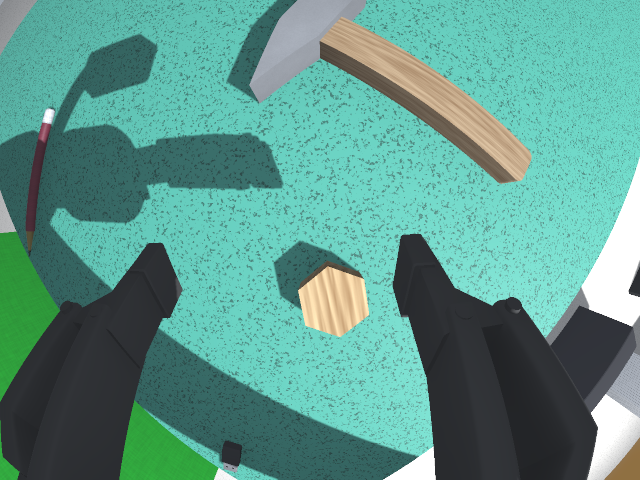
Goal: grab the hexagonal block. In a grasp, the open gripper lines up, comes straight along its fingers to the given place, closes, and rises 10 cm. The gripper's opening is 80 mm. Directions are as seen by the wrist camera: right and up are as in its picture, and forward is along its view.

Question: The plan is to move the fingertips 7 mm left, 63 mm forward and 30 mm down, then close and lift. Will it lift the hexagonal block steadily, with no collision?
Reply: No

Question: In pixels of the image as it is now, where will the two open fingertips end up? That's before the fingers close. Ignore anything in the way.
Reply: (217, 306) and (352, 305)

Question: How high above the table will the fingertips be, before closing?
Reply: 10 mm

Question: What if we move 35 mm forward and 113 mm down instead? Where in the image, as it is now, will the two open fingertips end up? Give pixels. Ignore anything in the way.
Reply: (229, 447) and (365, 451)

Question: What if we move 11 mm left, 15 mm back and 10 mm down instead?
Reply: (130, 299) and (372, 301)
